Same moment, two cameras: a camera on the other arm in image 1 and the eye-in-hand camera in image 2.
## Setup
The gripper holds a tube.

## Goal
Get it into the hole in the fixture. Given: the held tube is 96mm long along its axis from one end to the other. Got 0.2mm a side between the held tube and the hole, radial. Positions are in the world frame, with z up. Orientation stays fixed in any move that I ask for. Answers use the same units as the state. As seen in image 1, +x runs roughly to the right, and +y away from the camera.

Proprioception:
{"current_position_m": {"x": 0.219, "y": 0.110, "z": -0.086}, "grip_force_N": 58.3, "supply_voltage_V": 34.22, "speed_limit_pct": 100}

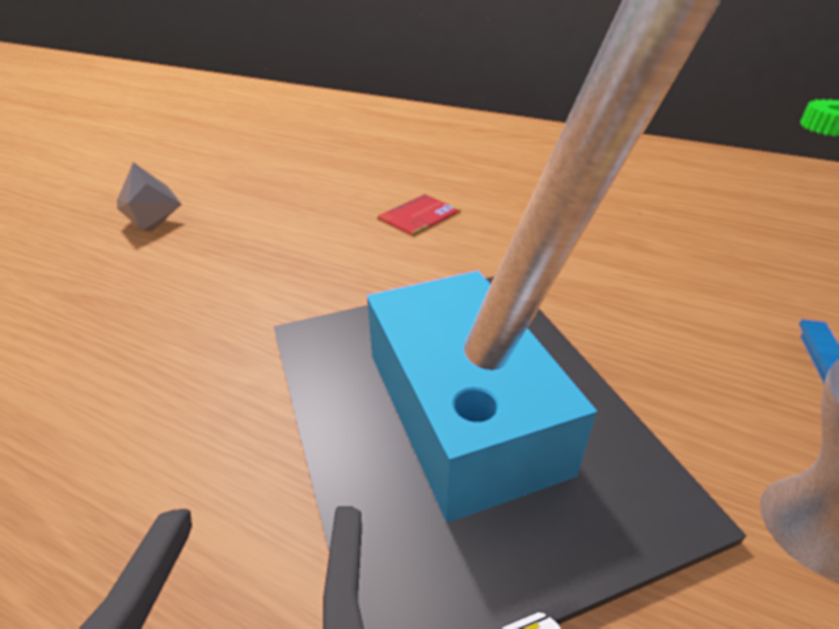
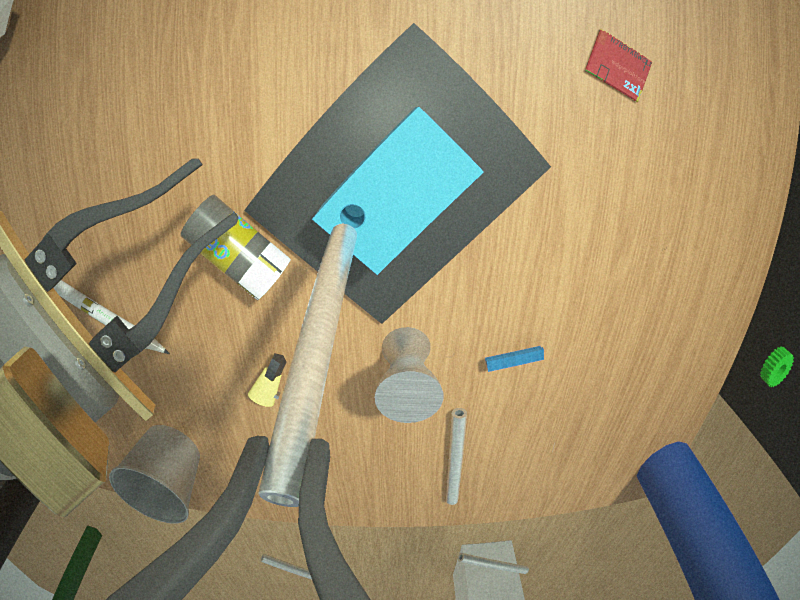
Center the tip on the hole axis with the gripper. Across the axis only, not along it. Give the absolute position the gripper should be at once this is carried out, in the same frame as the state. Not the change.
{"x": 0.218, "y": 0.112, "z": -0.086}
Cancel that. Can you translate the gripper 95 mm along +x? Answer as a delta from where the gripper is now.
{"x": 0.095, "y": 0.000, "z": 0.000}
